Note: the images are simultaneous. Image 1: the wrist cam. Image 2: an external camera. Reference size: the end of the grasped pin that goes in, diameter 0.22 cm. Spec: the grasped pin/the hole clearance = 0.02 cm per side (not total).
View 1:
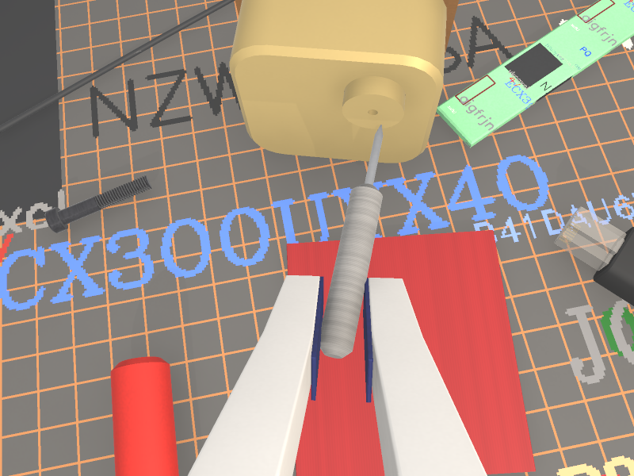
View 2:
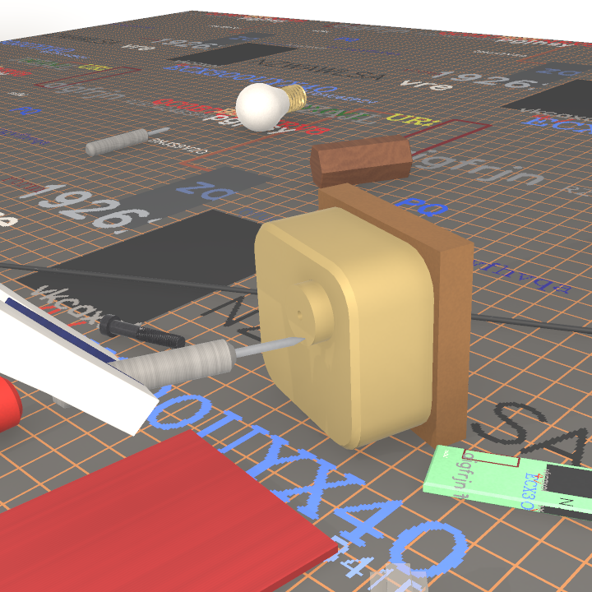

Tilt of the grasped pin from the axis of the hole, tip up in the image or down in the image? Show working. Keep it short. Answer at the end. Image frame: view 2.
Tip at (305, 338)
30 mm back along its center line: (191, 362)
If it were straight, that would be at (196, 370)
The difference has a component of 8.7 px up in the image
At about 4.13 px/mm, that's 8.7 / 4.13 = 2.1 mm
Its tail end leans asin(2.1 / 30) = 4° that way, so its tip points down in the image
Answer: down

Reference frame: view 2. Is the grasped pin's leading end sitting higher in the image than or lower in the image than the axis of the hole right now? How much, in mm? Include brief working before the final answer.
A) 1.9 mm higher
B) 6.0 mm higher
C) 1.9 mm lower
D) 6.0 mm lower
Tip at (305, 338), hole at (299, 315)
Gap along the axis ≈ 0.2 mm
Pushed straight in, it lands at (305, 338)
Its miss has a component of 23.6 px down in the image
Scale that way ≈ 3.92 px/mm
Offset = 23.6 / 3.92 = 6.0 mm
Answer: D

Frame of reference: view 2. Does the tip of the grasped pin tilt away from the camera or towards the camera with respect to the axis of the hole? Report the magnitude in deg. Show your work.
Tip at (305, 338)
30 mm back along its center line: (191, 362)
If it were straight, that would be at (196, 370)
The difference has a component of 2.6 px away from the camera
At about 1.2 px/mm, that's 2.6 / 1.2 = 2.2 mm
Its tail end leans asin(2.2 / 30) = 4° that way, so its tip points towards the camera
Answer: 4° towards
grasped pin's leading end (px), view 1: (381, 124)
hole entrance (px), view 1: (372, 112)
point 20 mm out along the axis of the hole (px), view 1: (366, 181)
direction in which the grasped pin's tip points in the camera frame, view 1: [0.21, -0.91, 0.36]
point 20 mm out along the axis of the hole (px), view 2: (228, 335)
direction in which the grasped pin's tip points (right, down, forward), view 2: [0.92, -0.18, 0.34]
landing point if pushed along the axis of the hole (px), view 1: (381, 124)

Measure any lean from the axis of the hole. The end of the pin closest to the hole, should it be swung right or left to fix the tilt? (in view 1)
It should be swung left.

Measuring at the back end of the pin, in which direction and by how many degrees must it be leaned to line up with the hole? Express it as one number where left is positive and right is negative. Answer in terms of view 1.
-6°
